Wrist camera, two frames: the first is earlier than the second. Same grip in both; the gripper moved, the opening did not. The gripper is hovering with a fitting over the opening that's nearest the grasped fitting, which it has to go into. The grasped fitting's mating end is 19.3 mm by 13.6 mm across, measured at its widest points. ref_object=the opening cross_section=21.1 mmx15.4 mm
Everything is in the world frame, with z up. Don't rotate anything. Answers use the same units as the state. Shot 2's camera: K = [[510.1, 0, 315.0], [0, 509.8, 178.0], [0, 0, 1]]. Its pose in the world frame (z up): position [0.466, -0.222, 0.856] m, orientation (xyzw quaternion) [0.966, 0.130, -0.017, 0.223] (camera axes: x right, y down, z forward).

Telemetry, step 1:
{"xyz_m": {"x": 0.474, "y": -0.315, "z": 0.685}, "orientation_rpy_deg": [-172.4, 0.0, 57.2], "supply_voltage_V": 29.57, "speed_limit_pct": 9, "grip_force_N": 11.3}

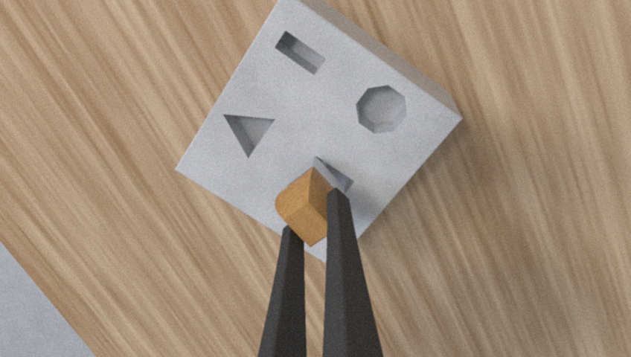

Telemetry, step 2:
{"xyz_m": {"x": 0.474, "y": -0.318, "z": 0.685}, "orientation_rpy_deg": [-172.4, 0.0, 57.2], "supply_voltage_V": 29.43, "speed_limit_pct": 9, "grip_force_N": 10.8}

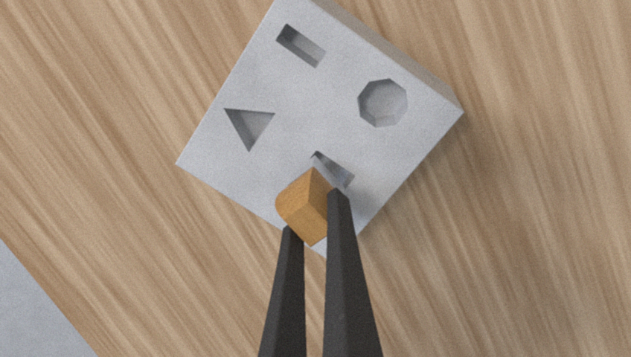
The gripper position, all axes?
{"x": 0.474, "y": -0.318, "z": 0.685}

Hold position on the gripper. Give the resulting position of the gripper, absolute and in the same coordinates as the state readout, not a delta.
{"x": 0.474, "y": -0.318, "z": 0.685}

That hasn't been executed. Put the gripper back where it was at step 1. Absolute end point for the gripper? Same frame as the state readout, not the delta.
{"x": 0.474, "y": -0.315, "z": 0.685}
